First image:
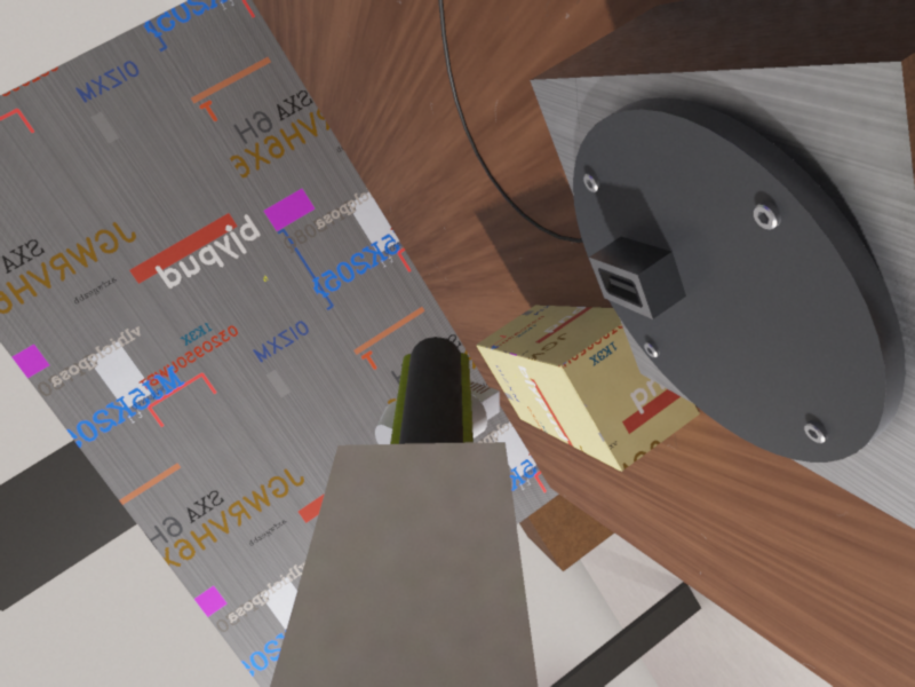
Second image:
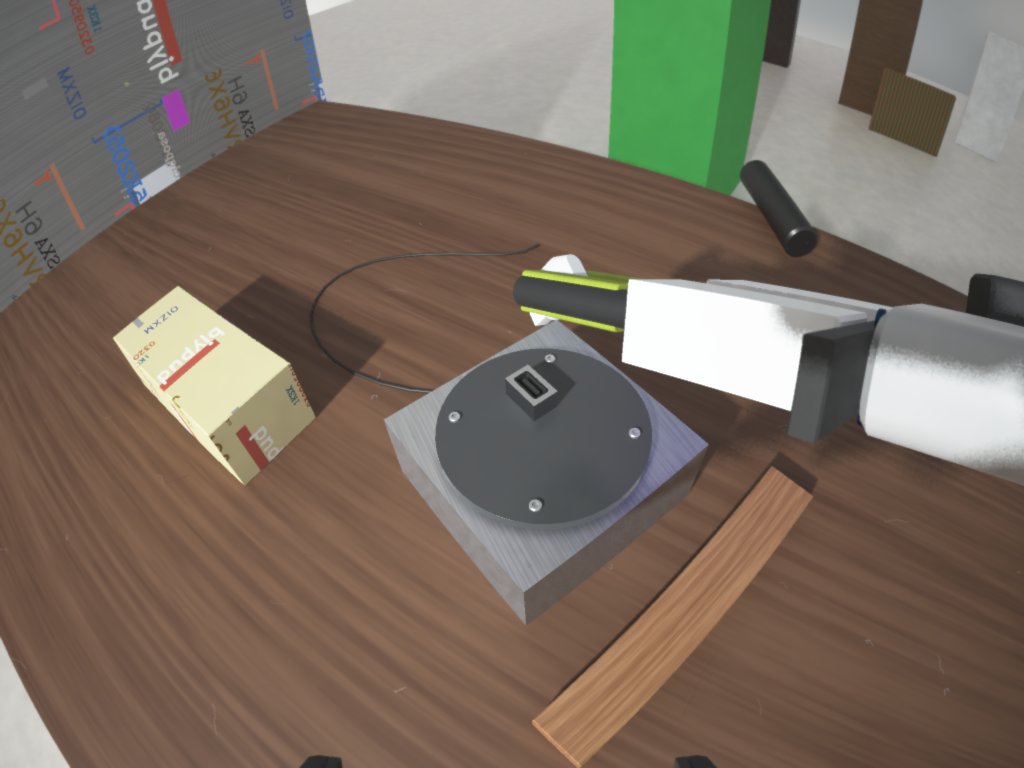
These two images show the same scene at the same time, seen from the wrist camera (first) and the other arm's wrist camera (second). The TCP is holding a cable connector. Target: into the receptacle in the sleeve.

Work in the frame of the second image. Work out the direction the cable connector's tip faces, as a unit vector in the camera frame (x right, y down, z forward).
[-0.51, 0.44, 0.74]
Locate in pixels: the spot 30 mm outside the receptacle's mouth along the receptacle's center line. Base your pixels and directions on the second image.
[529, 335]
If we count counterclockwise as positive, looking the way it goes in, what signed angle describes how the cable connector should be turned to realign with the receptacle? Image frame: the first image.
9°
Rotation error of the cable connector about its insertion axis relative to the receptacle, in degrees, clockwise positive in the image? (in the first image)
+9
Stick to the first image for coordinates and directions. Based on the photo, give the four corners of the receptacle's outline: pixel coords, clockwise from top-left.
[600, 270], [632, 283], [640, 304], [607, 291]
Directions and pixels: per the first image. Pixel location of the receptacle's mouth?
[619, 287]
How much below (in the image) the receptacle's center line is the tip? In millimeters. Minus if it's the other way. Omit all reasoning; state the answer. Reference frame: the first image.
1.9
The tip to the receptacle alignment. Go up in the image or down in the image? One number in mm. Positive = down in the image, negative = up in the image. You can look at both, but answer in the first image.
-1.9
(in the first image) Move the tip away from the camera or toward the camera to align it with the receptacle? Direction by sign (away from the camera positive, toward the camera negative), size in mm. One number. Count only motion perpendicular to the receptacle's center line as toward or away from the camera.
2.8
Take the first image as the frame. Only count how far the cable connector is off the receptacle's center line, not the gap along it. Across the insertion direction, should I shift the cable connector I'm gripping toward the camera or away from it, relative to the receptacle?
I should shift it away from the camera.
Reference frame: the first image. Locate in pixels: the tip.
[477, 393]
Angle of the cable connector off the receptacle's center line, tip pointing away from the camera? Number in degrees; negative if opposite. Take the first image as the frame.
35
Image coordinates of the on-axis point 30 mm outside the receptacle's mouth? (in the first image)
[523, 352]
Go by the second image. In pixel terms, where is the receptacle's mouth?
[530, 384]
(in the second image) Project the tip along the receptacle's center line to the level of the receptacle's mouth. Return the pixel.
[535, 389]
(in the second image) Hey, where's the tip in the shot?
[534, 310]
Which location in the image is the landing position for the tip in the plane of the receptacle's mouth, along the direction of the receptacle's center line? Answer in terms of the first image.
[628, 290]
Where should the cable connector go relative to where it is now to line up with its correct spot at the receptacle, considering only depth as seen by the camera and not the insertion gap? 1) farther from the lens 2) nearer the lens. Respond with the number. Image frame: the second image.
1
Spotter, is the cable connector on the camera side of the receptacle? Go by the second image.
Yes
